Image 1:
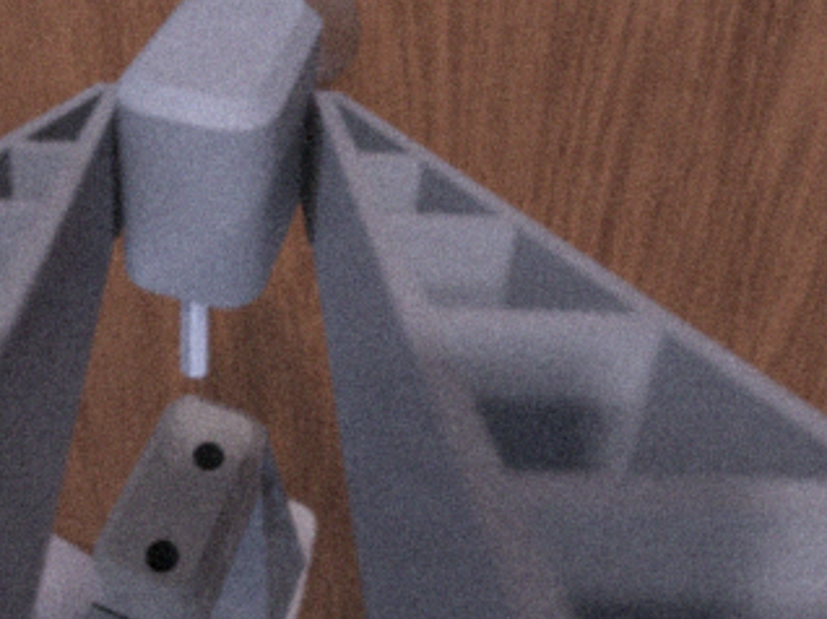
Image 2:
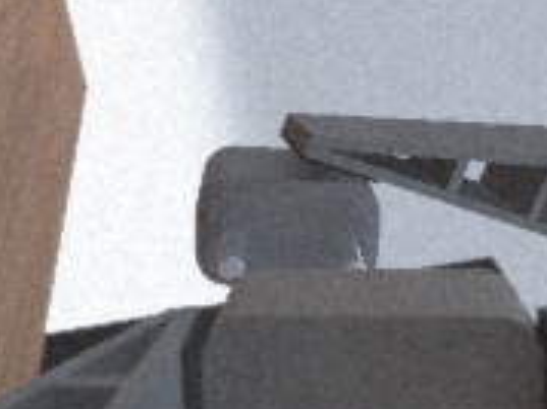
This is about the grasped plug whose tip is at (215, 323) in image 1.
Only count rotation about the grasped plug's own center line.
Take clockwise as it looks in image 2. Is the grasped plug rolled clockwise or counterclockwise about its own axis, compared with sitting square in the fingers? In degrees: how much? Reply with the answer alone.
counterclockwise, 17°
